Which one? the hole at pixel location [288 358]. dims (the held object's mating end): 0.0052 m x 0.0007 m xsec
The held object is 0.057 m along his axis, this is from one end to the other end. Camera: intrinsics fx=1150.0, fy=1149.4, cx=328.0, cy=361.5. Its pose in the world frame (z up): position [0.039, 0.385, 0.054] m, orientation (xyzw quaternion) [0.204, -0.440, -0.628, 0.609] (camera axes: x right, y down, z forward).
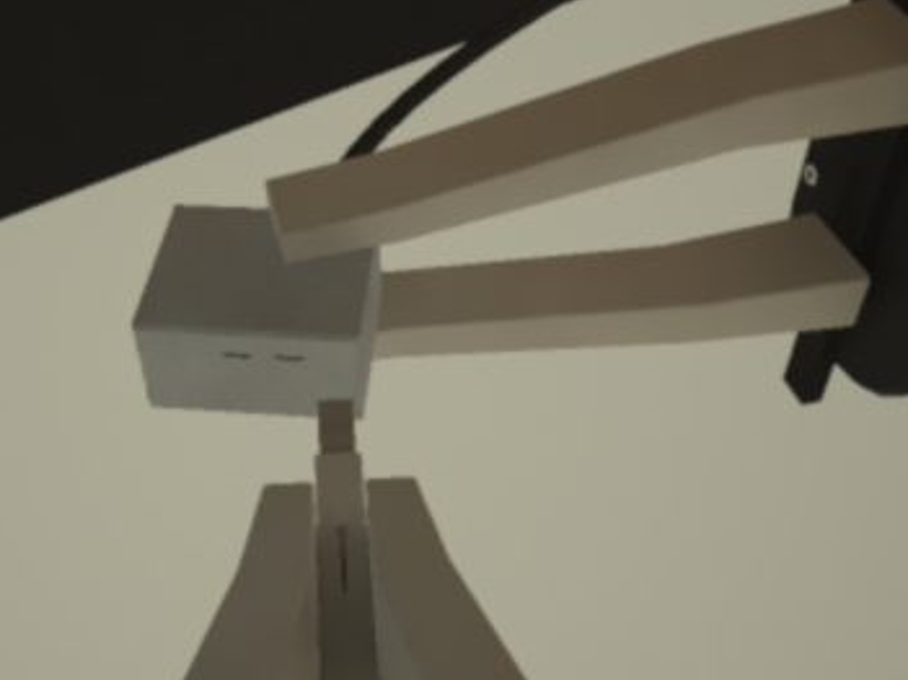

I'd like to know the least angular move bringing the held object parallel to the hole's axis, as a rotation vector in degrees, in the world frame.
[-2, -4, 11]

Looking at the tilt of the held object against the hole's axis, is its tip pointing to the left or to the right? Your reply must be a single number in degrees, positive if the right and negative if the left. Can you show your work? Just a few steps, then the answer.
Tip at (334, 401)
30 mm back along its center line: (343, 553)
If it were straight, that would be at (305, 569)
The difference has a component of 32.5 px to the right
At about 7.8 px/mm, that's 32.5 / 7.8 = 4.2 mm
Its tail end leans asin(4.2 / 30) = 8° that way, so its tip points to the left
Answer: -8

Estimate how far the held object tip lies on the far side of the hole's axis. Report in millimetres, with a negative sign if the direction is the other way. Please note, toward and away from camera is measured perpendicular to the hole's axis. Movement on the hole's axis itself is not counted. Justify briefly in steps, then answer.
Tip at (334, 401), hole at (288, 358)
Gap along the axis ≈ 24.5 mm
Pushed straight in, it lands at (353, 291)
Its miss has a component of 77.9 px nearer to the camera
Scale that way ≈ 4.28 px/mm
Offset = 77.9 / 4.28 = 18.2 mm
Answer: -18.2

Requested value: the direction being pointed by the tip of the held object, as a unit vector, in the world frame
[-0.98, 0.19, -0.09]

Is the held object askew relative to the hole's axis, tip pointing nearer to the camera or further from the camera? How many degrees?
Further, 8°

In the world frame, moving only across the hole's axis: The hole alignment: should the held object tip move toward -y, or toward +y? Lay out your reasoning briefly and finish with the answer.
Move to the right ≈ -8.6 mm, along [-0.07, -0.90, 0.44]
Move further from the camera ≈ 18.2 mm, along [-0.14, 0.44, 0.89]
y: -8.6 × -0.9 + 18.2 × 0.44 = 15.7 mm
Answer: +y

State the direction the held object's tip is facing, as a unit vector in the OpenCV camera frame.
[-0.03, -0.62, 0.79]

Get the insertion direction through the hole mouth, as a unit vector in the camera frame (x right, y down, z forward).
[0.13, -0.70, 0.70]
